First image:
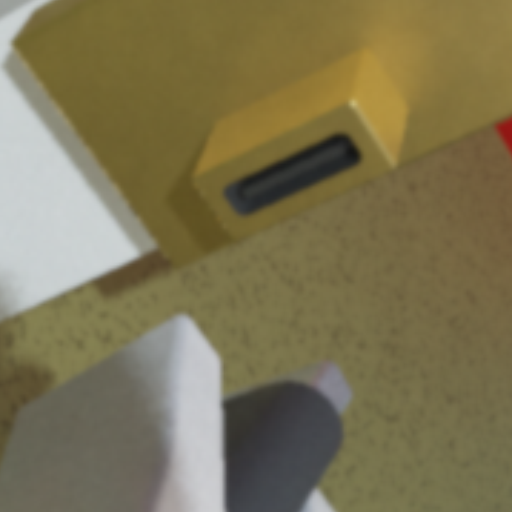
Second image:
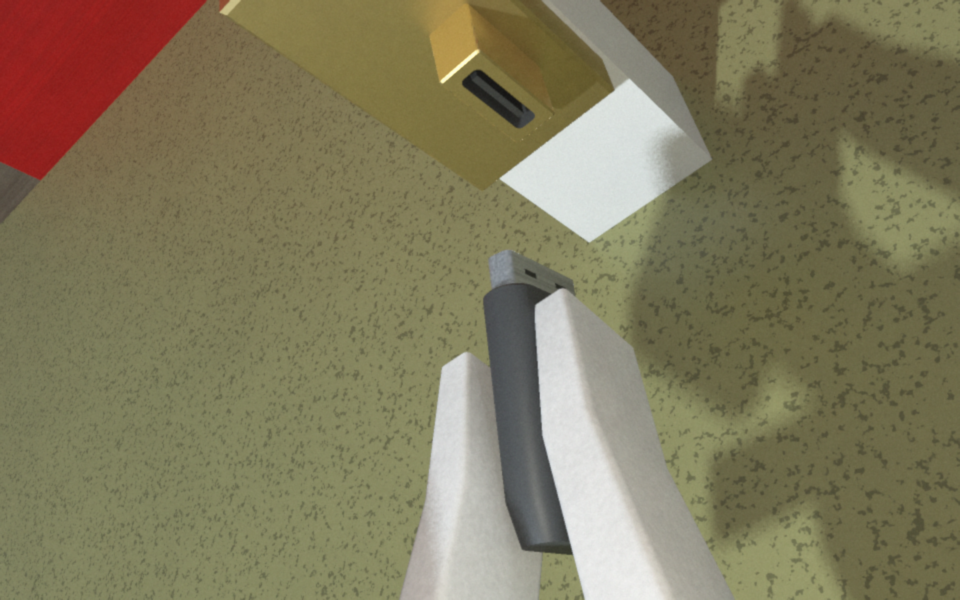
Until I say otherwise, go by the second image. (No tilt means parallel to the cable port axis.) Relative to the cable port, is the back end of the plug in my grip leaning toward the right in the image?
No

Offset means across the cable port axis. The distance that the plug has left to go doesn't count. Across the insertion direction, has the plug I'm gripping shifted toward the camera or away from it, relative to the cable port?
It has shifted toward the camera.

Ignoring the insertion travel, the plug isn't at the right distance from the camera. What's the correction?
Move it farther from the camera.

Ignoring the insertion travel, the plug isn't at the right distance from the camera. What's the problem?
It's too close to the camera.

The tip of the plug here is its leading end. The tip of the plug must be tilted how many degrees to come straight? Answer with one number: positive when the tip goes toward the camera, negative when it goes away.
-12°

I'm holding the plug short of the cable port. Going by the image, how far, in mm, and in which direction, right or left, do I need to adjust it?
2 mm, right

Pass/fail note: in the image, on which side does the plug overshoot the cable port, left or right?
Left
